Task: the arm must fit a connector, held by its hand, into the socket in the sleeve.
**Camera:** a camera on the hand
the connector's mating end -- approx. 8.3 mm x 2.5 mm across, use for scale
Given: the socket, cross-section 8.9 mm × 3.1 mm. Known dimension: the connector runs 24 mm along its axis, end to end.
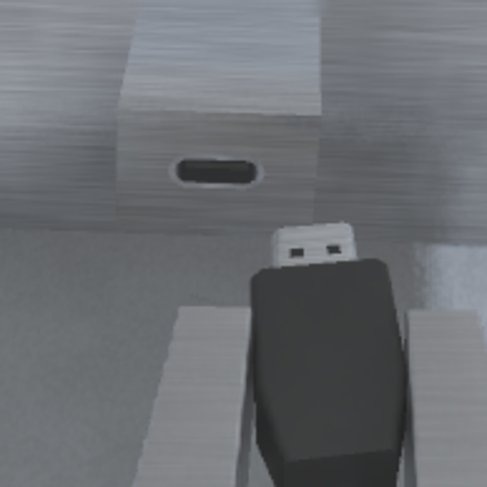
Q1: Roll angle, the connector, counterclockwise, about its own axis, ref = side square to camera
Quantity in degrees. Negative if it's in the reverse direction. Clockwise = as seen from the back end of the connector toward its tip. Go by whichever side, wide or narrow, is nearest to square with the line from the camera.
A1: -6
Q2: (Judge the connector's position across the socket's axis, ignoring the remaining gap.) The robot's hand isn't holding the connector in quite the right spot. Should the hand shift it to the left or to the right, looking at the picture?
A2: It should shift it to the left.
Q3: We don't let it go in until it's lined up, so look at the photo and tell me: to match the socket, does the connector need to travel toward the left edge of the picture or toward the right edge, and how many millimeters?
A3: Toward the left edge, 10 mm
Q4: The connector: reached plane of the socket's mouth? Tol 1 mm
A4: No
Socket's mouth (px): (216, 171)
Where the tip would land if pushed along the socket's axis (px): (311, 174)
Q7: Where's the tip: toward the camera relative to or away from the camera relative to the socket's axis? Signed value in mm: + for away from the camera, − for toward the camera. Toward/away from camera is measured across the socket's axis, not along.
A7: 0
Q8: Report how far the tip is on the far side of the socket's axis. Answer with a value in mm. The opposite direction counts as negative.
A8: 0
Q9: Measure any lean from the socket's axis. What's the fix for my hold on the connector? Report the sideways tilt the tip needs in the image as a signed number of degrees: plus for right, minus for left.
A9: 5°
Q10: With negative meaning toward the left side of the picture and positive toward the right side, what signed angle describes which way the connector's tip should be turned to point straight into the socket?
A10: +5°
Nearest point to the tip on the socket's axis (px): (210, 230)
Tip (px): (311, 232)
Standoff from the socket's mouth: 8 mm
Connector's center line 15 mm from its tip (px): (327, 373)
